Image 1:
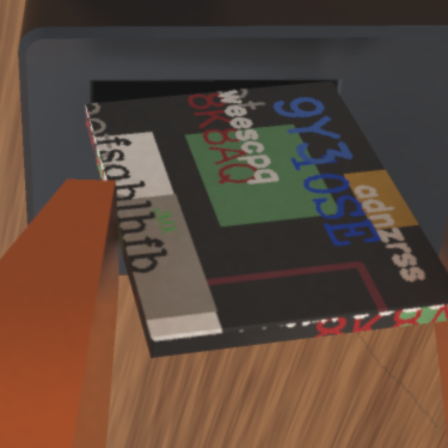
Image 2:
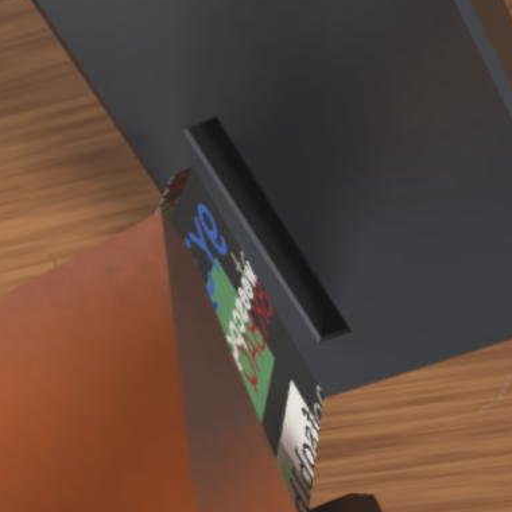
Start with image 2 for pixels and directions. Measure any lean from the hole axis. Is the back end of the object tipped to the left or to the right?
left

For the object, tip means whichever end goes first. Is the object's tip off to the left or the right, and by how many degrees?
The right, 2°

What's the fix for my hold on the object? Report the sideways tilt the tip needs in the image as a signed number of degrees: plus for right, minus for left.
-2°

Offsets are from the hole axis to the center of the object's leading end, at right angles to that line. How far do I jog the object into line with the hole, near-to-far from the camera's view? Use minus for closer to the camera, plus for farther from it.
-2.1 mm

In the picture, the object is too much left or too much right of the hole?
Too much left

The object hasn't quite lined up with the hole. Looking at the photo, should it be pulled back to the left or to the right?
It should be pulled back to the right.

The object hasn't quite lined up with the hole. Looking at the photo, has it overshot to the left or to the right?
It has overshot to the left.

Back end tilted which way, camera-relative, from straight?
Toward the camera.

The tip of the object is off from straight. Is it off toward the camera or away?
away

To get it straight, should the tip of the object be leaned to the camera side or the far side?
Lean it 11° to the camera side.
